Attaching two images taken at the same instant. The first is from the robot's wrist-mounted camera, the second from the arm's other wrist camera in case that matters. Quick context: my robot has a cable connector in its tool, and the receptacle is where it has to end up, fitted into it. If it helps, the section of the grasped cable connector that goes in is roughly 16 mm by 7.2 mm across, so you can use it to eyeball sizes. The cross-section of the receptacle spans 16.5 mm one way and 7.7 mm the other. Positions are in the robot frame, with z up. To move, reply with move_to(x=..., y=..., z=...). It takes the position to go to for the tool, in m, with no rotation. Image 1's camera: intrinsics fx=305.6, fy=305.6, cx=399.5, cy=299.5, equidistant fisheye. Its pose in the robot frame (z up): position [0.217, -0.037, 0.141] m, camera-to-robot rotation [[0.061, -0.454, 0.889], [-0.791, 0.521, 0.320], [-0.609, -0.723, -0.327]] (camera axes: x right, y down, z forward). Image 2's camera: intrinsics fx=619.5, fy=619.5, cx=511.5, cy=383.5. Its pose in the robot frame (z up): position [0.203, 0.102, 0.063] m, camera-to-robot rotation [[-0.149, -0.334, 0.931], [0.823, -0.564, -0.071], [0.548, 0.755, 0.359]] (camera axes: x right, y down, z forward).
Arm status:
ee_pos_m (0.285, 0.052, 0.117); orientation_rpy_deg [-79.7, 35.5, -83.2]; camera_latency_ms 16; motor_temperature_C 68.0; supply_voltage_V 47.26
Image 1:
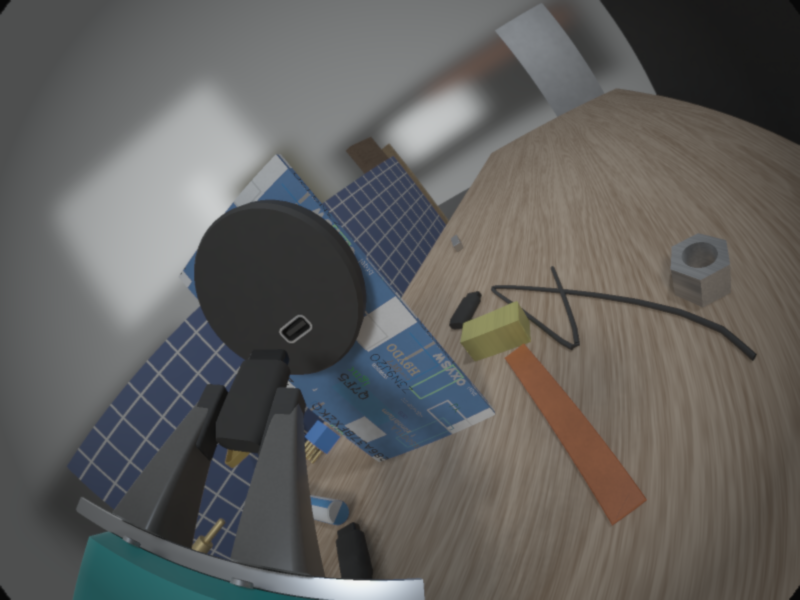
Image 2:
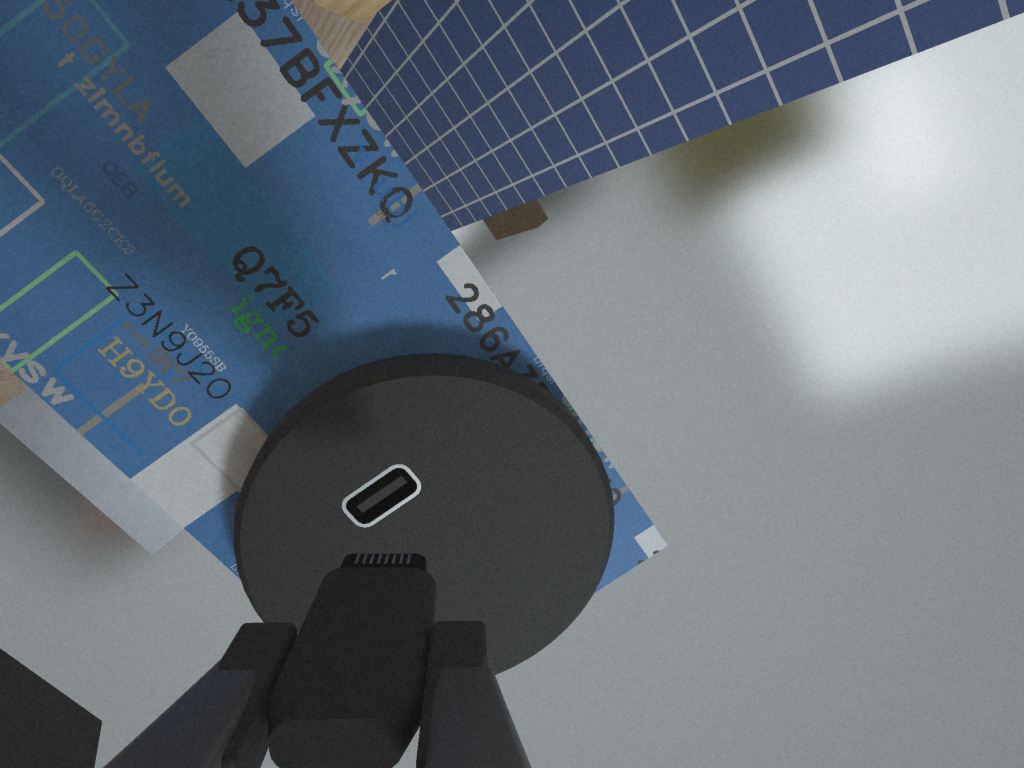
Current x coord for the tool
0.285 m
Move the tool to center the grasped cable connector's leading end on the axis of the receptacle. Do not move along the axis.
move_to(x=0.285, y=0.052, z=0.114)
